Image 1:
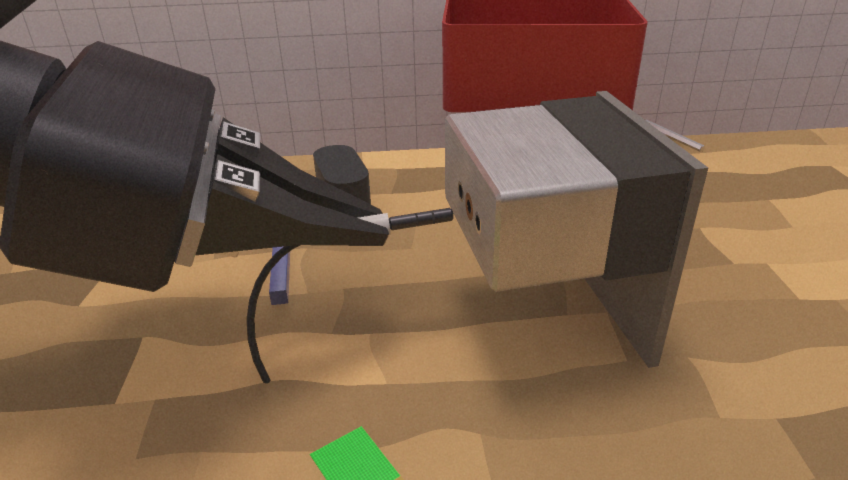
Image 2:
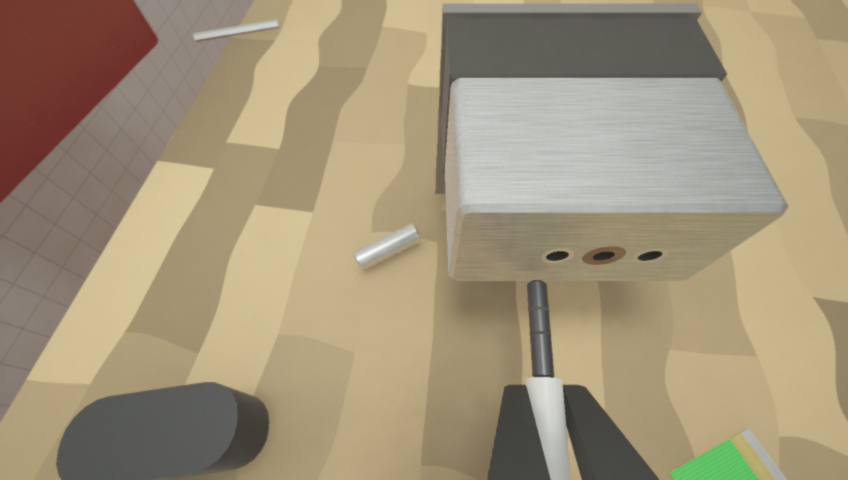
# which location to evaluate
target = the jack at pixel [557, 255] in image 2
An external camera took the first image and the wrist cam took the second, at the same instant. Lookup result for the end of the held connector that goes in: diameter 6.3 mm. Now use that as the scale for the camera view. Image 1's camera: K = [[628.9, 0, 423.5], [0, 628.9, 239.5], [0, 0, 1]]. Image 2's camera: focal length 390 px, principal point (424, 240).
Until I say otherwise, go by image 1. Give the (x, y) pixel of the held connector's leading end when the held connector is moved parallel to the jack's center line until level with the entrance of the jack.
(458, 213)

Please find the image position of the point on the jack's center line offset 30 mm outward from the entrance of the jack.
(395, 199)

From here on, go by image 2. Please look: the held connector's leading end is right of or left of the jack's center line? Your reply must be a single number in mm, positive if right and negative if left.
-7.4

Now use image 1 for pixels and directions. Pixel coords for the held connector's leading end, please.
(452, 214)

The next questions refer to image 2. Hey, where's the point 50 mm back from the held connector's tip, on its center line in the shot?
(549, 457)

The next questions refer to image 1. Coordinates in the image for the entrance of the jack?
(460, 191)

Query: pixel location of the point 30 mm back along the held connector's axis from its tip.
(389, 224)

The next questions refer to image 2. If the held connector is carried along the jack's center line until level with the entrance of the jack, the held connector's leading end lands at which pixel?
(535, 274)

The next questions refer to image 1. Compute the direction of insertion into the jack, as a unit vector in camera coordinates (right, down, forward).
[0.98, -0.13, 0.16]

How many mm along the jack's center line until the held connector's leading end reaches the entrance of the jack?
2.9 mm

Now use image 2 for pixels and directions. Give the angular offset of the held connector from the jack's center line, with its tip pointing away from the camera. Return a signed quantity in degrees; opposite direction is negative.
-2.7

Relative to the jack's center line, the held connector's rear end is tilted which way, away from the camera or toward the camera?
away

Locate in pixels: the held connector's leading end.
(536, 282)

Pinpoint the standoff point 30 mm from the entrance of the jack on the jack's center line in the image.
(576, 358)

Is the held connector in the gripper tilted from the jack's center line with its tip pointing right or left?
right

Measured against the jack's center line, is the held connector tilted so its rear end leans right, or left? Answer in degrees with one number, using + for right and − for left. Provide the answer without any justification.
-4.3

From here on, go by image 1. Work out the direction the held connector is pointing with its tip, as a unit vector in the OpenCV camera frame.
[0.98, -0.16, 0.08]

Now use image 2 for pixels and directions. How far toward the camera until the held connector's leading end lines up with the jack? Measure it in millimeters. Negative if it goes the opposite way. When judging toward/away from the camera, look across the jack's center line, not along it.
11.4

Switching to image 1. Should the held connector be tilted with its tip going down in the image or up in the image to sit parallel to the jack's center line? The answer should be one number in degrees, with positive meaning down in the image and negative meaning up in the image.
1.8

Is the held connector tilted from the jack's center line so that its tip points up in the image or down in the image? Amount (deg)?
up, 1.8°

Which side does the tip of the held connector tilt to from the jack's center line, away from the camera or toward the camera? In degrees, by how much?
toward, 4.7°

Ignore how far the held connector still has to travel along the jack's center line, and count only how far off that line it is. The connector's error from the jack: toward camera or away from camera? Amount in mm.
Away from camera, 9.5 mm.

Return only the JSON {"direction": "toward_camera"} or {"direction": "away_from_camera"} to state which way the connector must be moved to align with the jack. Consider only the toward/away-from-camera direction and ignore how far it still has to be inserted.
{"direction": "toward_camera"}
